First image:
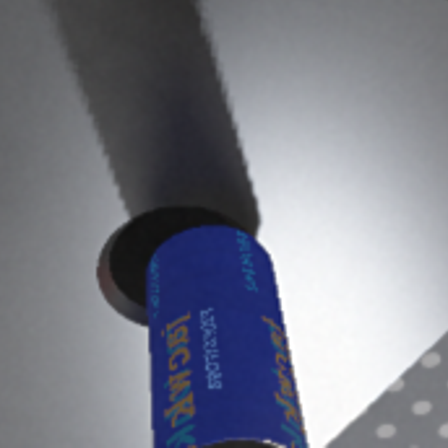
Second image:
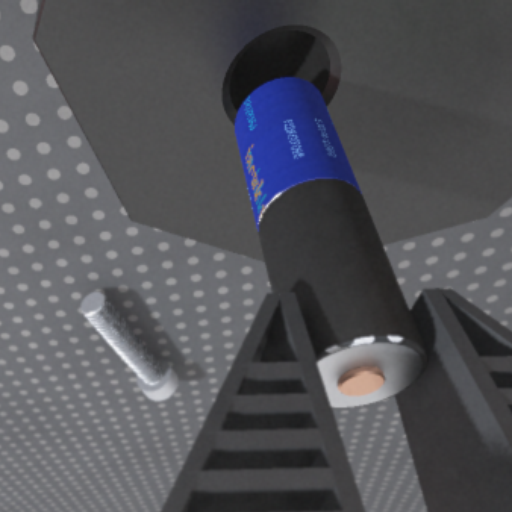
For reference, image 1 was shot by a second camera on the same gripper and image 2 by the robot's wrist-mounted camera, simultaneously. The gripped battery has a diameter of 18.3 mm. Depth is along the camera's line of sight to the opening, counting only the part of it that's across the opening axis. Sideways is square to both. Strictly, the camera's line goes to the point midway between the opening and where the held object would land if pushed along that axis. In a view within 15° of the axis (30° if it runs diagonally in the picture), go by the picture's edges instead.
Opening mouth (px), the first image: (178, 269)
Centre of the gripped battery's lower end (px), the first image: (210, 274)
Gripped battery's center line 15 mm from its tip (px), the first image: (221, 366)
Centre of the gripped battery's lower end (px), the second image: (278, 119)
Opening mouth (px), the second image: (280, 86)
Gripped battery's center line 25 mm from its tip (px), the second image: (302, 196)
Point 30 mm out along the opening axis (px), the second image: (307, 180)
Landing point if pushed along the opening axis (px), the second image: (275, 109)
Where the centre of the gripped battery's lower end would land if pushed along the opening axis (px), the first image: (207, 254)
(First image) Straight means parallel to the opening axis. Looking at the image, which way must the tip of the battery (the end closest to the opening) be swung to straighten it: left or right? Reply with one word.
left
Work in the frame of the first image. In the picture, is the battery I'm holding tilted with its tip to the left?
No
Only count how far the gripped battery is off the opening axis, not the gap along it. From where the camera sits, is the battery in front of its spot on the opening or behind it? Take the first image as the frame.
in front
